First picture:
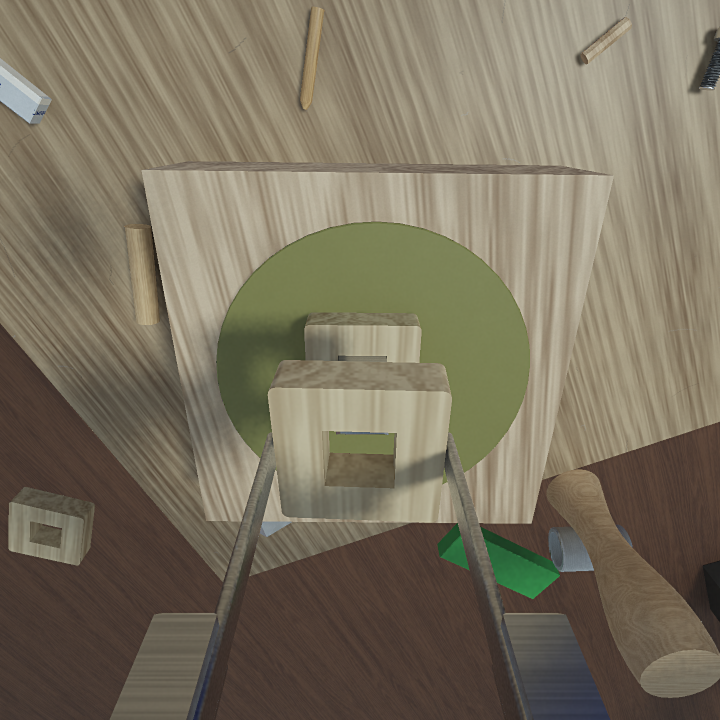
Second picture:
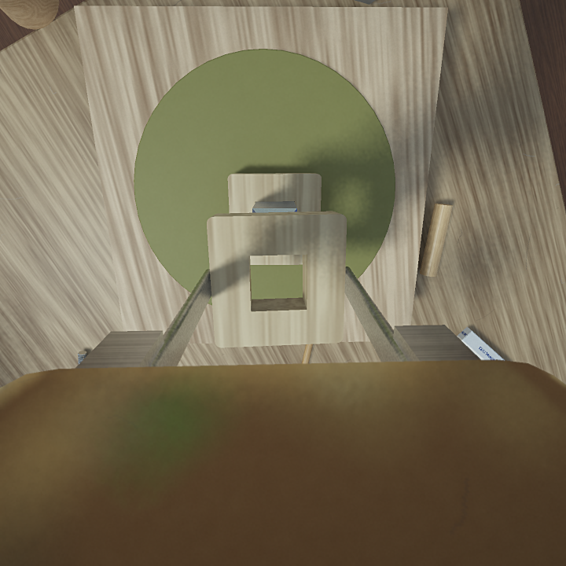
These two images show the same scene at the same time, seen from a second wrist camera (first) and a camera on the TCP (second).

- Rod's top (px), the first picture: (362, 415)
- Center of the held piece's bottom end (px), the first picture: (361, 428)
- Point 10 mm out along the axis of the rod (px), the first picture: (362, 427)
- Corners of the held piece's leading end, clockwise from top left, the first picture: (278, 359), (446, 362), (433, 487), (290, 482)
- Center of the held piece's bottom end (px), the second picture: (276, 273)
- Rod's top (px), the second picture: (274, 231)
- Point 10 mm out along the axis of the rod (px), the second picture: (274, 234)
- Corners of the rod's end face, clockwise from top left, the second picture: (255, 212), (293, 212), (293, 249), (256, 249)
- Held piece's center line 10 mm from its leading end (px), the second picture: (277, 278)
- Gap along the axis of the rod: 0.032 m
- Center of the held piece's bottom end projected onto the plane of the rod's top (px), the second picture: (276, 257)
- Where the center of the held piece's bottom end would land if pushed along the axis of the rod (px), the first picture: (361, 386)

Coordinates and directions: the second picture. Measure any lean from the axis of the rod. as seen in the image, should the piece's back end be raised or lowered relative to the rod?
it should be lowered.

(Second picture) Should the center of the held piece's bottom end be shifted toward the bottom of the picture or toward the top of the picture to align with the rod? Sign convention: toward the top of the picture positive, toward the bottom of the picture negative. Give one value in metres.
0.015

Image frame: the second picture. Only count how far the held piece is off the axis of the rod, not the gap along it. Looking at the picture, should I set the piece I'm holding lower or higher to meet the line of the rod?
higher
